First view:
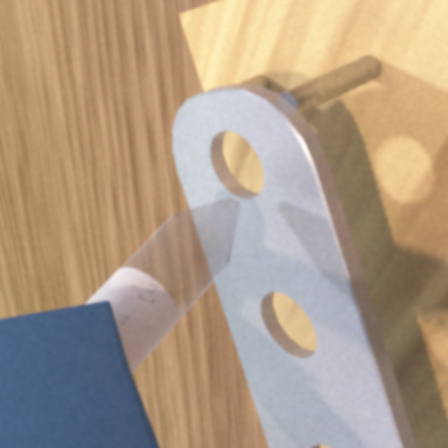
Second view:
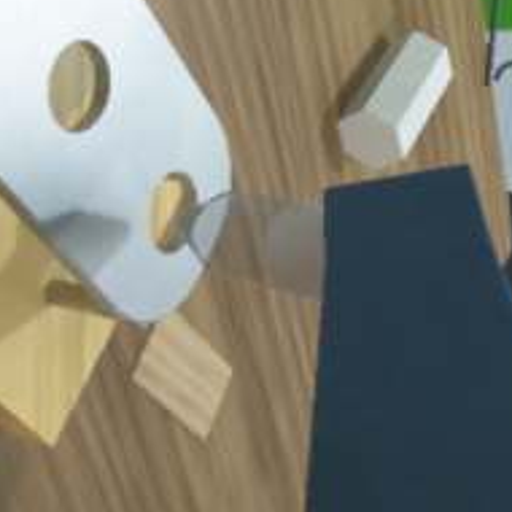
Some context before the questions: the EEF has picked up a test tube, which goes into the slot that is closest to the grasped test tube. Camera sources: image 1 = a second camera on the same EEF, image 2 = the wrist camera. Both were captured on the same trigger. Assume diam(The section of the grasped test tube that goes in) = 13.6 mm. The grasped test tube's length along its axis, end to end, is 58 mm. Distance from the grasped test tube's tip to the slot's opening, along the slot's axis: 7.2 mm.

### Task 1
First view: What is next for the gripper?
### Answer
Swing the test tube's tail end 16° up in the image and 5° away from the camera, pivoting on its tip. Shift the test tube 6.6 mm up in the image and 3.1 mm away from the camera. Then guide it straight in.
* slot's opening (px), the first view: x=235, y=165
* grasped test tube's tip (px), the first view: x=232, y=204
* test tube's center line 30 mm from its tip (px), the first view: x=140, y=303
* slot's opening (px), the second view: x=173, y=212
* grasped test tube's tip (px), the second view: x=182, y=223
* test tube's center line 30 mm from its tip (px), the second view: x=305, y=249
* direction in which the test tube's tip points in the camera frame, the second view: [-0.69, 0.03, 0.72]
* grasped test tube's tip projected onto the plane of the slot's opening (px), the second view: x=148, y=218
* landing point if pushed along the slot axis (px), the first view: x=260, y=190

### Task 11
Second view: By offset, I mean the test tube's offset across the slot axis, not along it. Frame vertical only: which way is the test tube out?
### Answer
Toward the bottom

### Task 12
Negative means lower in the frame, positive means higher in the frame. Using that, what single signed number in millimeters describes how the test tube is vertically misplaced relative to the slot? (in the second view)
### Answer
-1.7 mm
